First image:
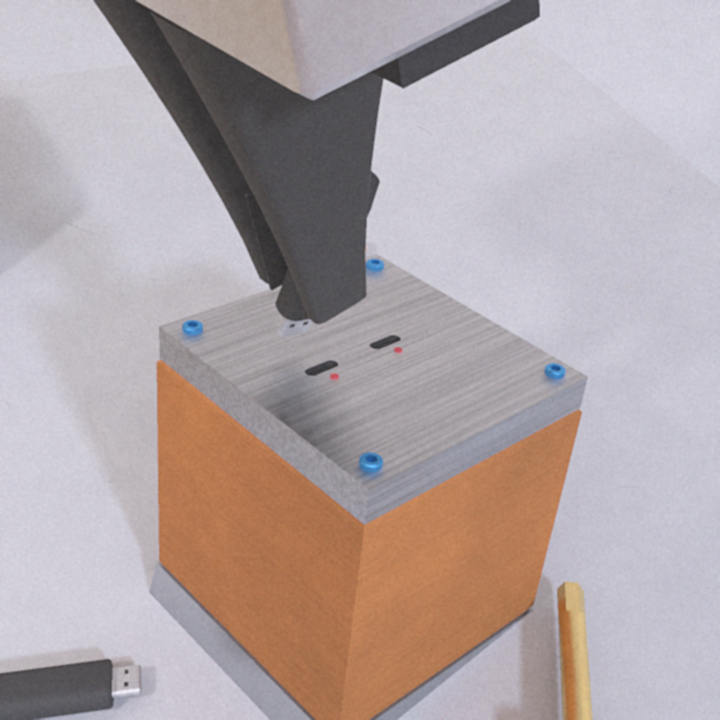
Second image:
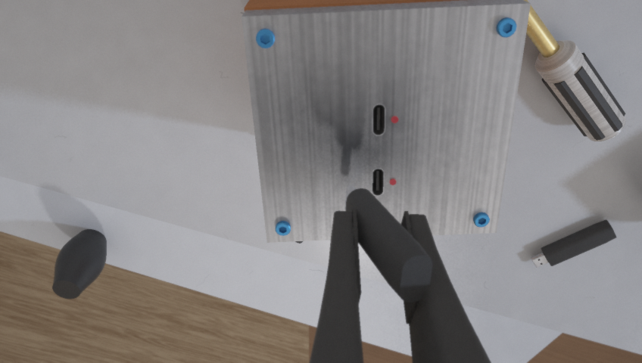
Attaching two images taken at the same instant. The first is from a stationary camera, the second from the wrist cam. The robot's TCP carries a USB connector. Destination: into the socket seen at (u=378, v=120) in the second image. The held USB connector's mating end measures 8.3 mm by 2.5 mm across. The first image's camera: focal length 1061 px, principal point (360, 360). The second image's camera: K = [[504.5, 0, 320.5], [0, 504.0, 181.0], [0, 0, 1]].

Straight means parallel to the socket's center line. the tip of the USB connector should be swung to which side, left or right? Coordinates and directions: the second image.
right
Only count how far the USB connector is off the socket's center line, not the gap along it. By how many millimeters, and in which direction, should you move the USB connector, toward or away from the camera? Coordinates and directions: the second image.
19.5 mm toward the camera
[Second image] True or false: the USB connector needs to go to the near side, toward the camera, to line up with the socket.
True
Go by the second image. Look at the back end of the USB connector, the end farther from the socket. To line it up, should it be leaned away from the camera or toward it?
Away
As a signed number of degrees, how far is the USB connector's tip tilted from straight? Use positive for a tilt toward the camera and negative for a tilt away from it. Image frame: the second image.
-2°
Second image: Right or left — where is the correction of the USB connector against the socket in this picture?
Right
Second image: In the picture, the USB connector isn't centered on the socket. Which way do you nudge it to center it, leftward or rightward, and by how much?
Rightward, 12.5 mm
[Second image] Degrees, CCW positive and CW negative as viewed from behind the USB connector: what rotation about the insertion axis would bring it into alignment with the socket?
6°
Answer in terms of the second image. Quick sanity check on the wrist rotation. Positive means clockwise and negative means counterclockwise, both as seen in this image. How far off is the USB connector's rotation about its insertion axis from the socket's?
6°
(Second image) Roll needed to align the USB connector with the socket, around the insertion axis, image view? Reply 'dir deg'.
ccw 6
